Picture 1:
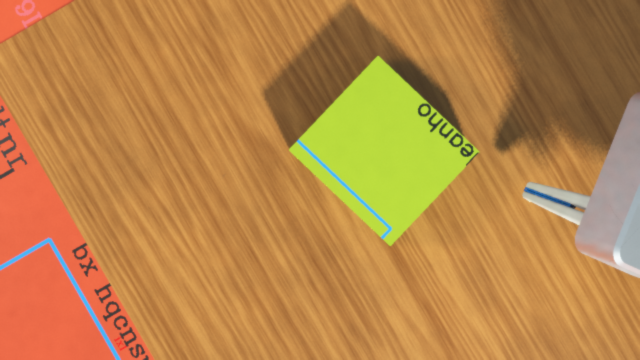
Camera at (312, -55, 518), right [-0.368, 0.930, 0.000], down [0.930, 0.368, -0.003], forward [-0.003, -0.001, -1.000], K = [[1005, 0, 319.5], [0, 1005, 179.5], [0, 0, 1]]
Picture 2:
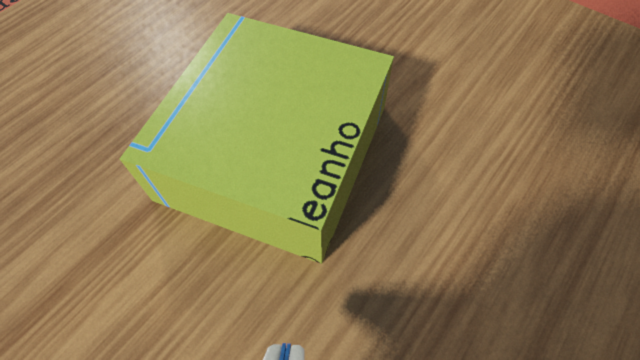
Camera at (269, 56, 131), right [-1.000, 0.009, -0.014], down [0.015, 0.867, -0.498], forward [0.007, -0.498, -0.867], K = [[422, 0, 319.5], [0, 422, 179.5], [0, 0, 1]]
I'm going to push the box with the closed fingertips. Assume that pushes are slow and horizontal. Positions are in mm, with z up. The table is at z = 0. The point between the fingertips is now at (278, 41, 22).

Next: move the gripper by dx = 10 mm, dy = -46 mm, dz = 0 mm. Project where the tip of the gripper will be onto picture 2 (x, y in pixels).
(258, 184)

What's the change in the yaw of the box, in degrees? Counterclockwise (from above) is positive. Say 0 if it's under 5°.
0
